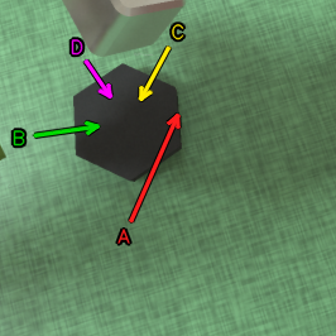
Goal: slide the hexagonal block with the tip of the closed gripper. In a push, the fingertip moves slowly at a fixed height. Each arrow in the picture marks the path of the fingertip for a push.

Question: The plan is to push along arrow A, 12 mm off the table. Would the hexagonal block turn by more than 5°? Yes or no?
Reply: Yes
